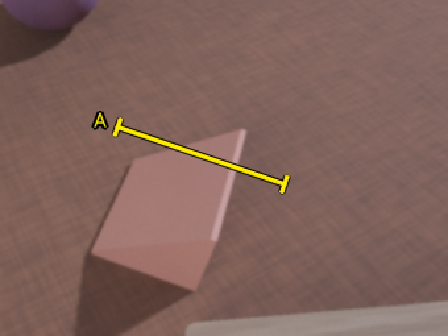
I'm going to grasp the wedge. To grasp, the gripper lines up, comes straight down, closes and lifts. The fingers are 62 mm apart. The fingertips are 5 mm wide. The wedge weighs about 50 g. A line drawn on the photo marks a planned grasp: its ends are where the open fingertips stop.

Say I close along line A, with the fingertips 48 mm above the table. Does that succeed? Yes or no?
No
